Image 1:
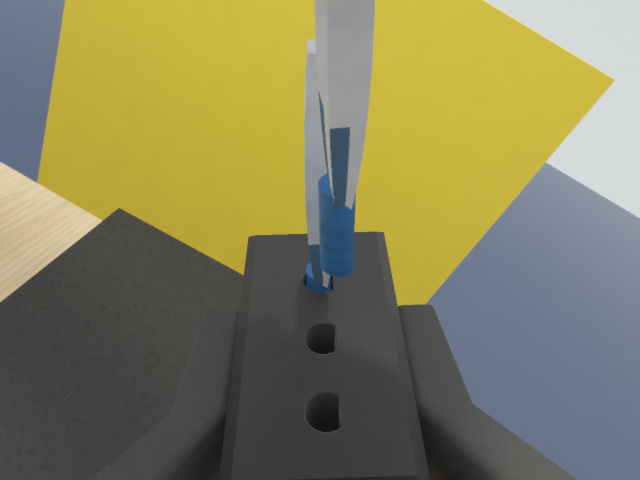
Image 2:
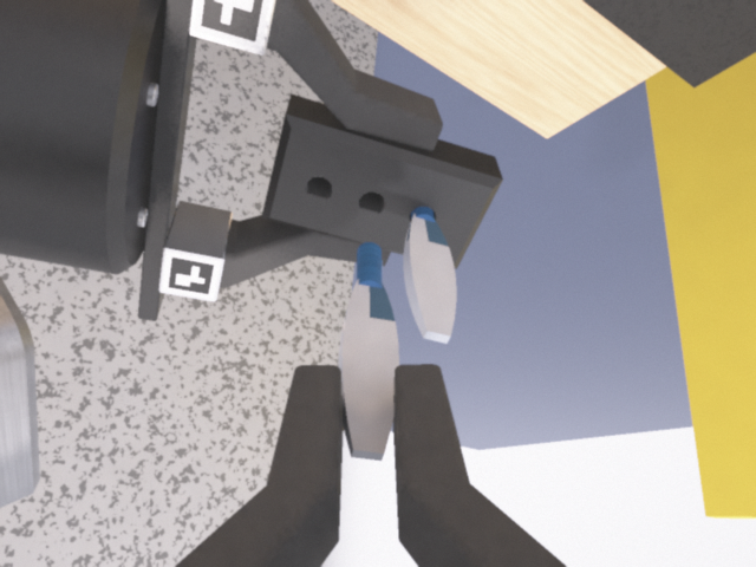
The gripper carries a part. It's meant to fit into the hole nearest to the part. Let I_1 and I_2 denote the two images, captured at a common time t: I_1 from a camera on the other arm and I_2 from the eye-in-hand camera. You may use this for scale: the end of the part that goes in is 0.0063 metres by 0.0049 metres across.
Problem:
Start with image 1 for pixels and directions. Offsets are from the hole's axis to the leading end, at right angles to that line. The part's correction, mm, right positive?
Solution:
-2.8 mm
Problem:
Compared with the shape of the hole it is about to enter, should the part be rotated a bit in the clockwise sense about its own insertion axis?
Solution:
Yes
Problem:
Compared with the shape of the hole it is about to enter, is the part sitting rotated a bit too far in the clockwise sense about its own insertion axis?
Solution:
No
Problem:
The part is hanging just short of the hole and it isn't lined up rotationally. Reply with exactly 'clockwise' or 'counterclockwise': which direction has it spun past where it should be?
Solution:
counterclockwise
